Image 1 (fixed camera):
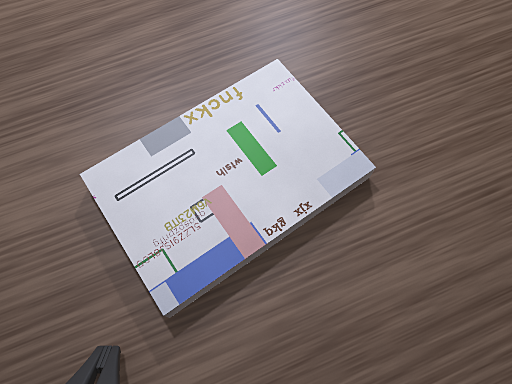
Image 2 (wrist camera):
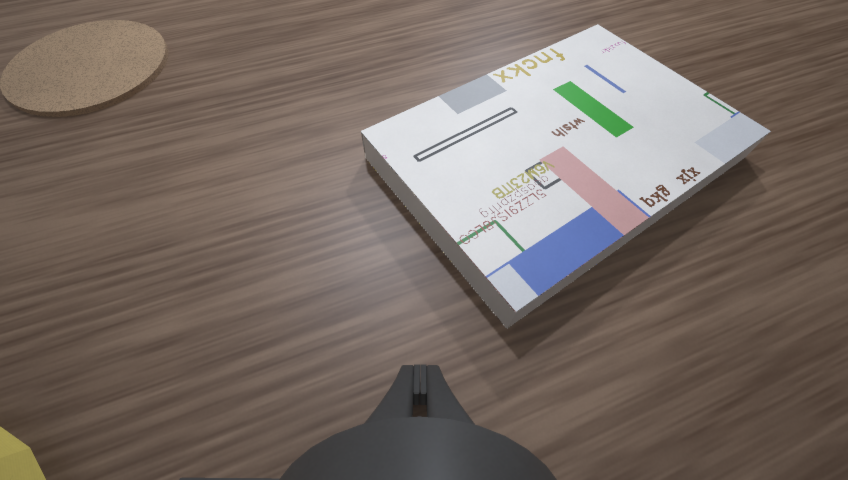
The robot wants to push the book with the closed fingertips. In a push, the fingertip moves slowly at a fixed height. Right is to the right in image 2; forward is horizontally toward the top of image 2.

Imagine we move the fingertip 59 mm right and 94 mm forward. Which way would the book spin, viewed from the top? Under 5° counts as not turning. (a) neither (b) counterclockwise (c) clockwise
a
